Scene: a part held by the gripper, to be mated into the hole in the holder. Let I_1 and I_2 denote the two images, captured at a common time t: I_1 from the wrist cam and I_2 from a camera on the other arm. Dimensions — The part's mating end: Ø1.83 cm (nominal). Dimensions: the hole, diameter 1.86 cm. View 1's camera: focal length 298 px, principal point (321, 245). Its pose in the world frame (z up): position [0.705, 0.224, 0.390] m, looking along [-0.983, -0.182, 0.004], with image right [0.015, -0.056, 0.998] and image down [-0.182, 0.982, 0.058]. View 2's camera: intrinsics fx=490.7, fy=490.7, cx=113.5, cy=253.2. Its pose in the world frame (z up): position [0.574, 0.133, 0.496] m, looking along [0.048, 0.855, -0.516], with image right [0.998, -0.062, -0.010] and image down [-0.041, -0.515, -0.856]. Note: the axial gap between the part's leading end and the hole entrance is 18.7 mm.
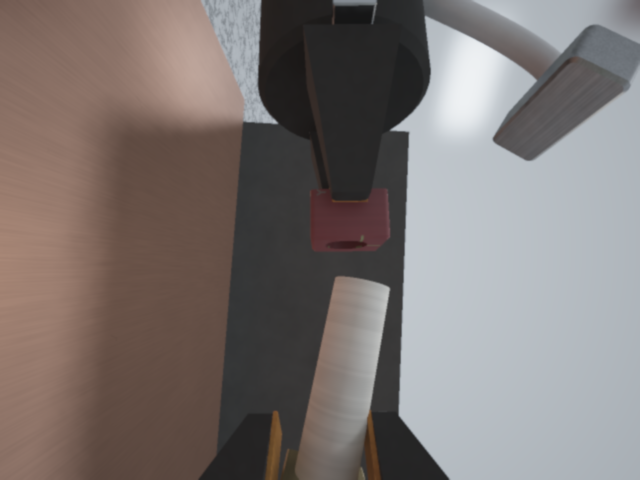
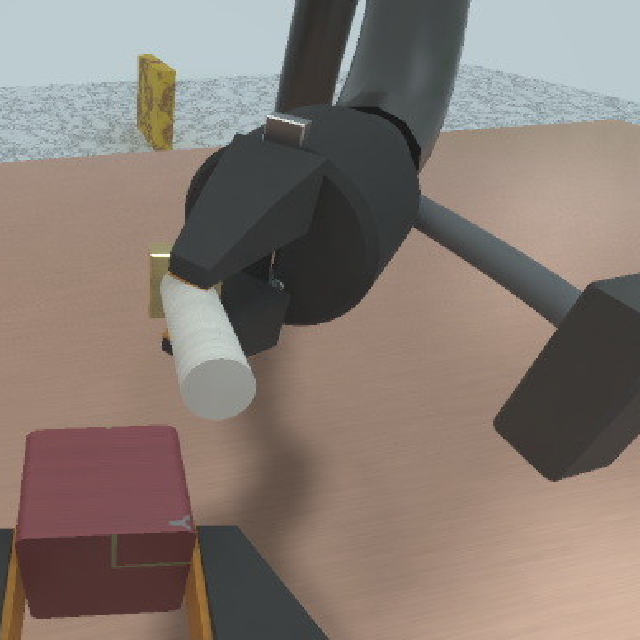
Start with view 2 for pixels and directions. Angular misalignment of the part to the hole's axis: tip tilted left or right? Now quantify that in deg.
Left, 0.4°
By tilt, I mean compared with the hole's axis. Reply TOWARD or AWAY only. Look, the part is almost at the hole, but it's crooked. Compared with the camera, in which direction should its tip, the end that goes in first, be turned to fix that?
AWAY
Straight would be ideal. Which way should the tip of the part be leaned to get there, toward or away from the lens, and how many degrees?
Away from the lens, 13.5°
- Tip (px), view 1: (362, 283)
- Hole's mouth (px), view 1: (345, 245)
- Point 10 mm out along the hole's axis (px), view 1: (346, 267)
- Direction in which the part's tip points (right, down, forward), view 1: [0.22, -0.95, 0.24]
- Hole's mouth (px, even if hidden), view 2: (110, 471)
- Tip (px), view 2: (218, 389)
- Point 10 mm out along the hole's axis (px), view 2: (108, 431)
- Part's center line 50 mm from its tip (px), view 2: (189, 297)
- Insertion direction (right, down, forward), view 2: [0.05, 0.57, -0.82]
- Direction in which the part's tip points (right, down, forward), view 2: [0.00, 0.37, -0.93]
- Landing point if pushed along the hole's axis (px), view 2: (238, 459)
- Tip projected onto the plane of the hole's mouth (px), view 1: (359, 229)
